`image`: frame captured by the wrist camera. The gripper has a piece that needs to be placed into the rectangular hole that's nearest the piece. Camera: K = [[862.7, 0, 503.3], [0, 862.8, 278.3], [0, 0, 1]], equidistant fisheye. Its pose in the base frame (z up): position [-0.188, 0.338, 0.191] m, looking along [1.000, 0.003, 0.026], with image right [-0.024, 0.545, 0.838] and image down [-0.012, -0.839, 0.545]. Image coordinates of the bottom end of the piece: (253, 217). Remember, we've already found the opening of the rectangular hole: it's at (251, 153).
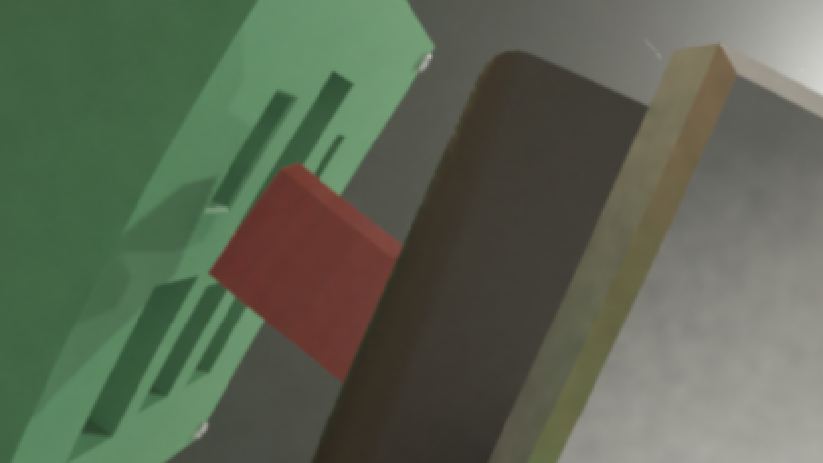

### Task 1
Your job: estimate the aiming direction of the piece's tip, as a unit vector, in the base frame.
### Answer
[-0.08, 0.10, -0.99]
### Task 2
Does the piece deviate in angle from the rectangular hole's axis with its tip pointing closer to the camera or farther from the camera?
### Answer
Closer
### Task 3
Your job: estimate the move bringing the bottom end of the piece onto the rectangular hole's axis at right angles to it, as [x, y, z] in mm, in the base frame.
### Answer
[0.6, 8.6, 0.0]
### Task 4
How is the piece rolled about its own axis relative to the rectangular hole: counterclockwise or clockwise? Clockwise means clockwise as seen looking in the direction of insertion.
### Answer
Counterclockwise
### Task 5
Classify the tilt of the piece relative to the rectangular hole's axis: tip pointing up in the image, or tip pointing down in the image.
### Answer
Up
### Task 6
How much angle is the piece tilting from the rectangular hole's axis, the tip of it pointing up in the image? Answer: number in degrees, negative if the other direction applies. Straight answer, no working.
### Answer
5
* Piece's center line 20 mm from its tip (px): (348, 293)
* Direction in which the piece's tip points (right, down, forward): [-0.78, -0.62, -0.10]
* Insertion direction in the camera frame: [-0.84, -0.54, -0.03]
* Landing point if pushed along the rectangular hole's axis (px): (223, 196)
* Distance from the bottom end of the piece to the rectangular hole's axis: 9 mm
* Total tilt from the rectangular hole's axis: 7°
